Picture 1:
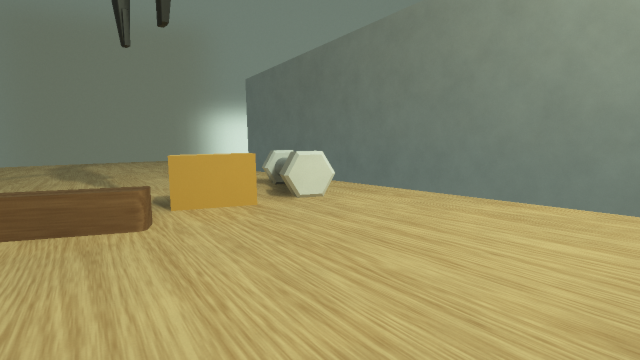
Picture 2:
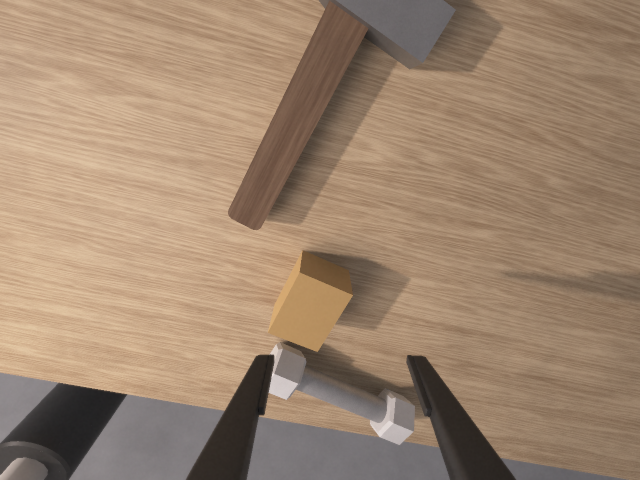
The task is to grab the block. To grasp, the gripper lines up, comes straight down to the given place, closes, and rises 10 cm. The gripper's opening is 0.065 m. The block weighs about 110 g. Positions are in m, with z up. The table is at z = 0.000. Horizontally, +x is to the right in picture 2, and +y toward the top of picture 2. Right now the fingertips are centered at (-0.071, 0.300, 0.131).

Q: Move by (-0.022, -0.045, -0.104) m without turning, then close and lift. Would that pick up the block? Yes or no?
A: Yes

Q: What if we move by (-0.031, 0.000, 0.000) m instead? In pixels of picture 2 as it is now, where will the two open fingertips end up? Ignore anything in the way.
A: (212, 357) and (344, 357)

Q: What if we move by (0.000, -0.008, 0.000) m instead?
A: (275, 369) and (404, 370)

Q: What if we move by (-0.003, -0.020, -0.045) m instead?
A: (282, 330) and (381, 330)

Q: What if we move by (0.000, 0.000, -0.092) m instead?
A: (291, 268) and (375, 268)
